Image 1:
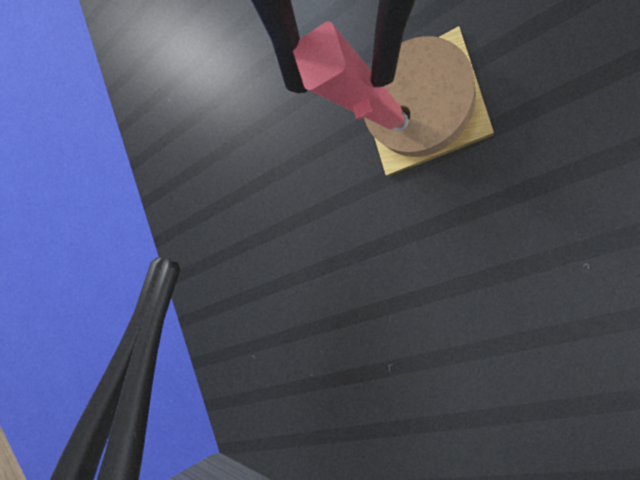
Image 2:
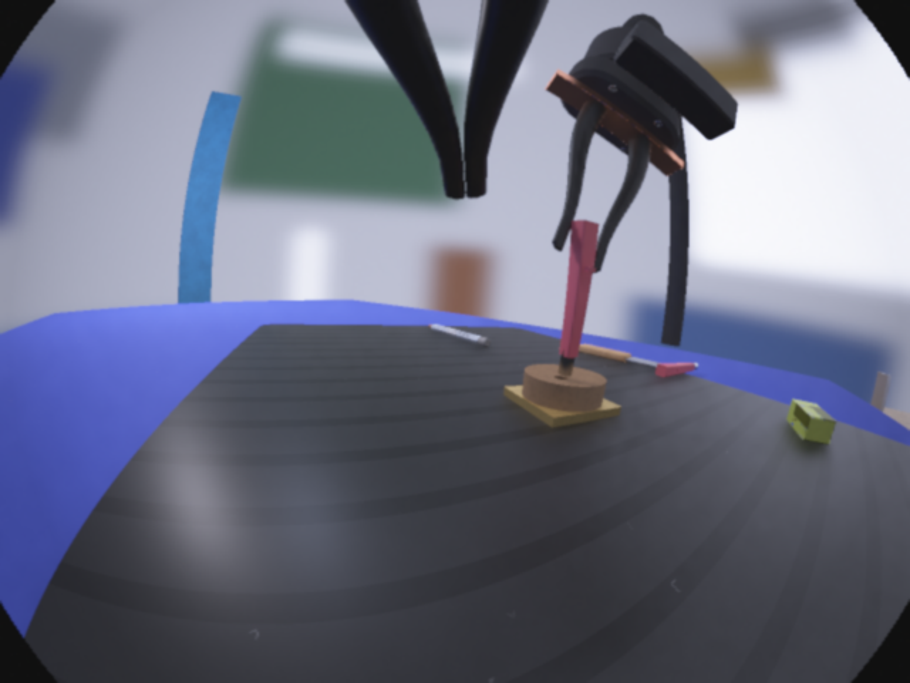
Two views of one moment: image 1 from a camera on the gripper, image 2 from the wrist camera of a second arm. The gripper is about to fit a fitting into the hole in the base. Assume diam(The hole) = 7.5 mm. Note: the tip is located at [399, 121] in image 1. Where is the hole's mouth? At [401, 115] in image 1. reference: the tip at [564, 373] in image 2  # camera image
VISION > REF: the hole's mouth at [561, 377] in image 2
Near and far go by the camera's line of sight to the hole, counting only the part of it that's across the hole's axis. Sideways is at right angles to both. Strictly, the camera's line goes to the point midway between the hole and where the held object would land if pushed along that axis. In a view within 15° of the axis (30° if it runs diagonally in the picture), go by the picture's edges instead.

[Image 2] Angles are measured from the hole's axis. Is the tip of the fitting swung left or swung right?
It's swung left.

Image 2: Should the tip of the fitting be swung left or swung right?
It should be swung right.

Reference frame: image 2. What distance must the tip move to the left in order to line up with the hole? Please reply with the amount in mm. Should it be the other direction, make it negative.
1

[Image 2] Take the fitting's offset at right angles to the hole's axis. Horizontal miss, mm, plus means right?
1 mm

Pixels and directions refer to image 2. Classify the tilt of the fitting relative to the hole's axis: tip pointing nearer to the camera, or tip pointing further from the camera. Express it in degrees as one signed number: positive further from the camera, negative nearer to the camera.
3.7

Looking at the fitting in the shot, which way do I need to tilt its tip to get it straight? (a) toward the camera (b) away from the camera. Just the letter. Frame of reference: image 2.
a

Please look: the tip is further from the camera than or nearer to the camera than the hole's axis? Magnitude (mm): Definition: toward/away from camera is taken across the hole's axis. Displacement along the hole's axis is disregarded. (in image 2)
nearer, 3 mm

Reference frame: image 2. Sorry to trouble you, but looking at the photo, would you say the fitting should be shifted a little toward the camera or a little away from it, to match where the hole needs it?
away
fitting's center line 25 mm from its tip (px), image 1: [382, 108]
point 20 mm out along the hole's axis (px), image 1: [388, 100]
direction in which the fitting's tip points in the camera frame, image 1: [0.42, -0.14, 0.89]
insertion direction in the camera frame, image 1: [0.44, -0.07, 0.90]
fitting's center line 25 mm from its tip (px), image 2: [573, 324]
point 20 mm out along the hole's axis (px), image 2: [566, 338]
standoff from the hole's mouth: 3 mm
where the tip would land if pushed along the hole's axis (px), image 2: [564, 379]
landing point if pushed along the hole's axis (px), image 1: [401, 123]

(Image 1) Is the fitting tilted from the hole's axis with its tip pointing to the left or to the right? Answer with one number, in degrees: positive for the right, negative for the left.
-0.6

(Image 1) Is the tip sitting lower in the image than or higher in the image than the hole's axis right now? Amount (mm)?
lower, 3 mm

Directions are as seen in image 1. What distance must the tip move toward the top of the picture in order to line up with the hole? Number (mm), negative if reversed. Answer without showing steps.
3
